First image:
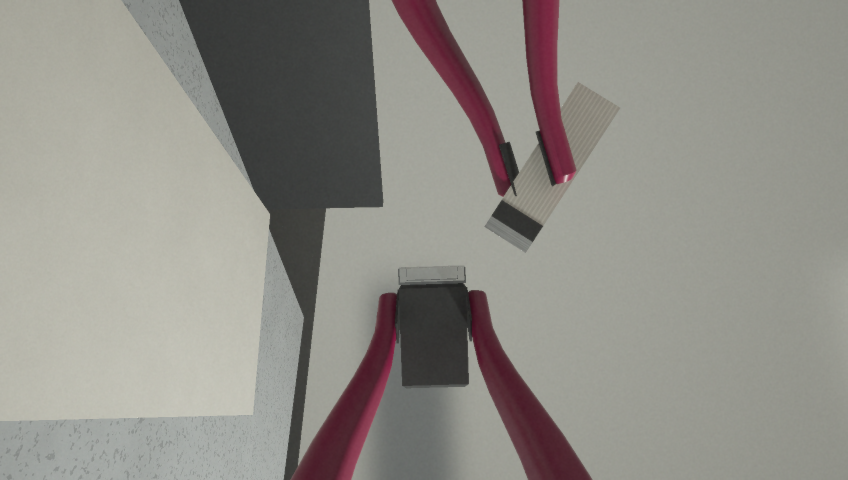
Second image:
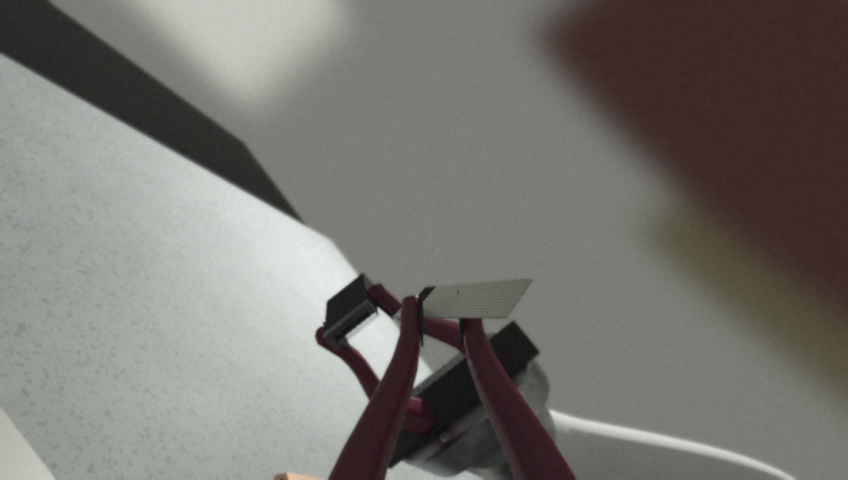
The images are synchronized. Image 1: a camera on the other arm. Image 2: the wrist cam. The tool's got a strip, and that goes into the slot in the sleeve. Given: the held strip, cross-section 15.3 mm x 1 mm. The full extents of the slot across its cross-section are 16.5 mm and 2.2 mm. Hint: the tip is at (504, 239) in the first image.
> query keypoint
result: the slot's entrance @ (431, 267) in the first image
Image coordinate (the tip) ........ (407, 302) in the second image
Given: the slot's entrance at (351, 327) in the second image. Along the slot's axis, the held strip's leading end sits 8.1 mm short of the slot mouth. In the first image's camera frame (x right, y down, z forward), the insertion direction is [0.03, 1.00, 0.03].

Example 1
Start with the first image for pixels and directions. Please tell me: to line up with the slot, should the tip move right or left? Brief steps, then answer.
Tip at (504, 239), slot at (431, 267)
Gap along the axis ≈ 8.1 mm
Pushed straight in, it lands at (505, 265)
Its miss has a component of 73.8 px right
Scale that way ≈ 3.16 px/mm
Offset = 73.8 / 3.16 = 23.4 mm
Answer: Left
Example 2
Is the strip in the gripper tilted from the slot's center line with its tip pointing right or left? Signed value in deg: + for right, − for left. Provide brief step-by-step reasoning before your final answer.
Tip at (504, 239)
50 mm back along its center line: (593, 103)
If it were straight, that would be at (500, 79)
The difference has a component of 93.4 px right
At about 3.31 px/mm, that's 93.4 / 3.31 = 28.2 mm
Its rear end leans asin(28.2 / 50) = 34° that way, so its tip points left
Answer: -34
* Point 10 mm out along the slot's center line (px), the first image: (430, 236)
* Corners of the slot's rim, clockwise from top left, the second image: (332, 338), (366, 311), (370, 315), (336, 342)
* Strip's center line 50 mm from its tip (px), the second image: (511, 298)
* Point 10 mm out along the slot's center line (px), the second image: (352, 339)
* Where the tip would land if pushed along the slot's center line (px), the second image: (404, 294)
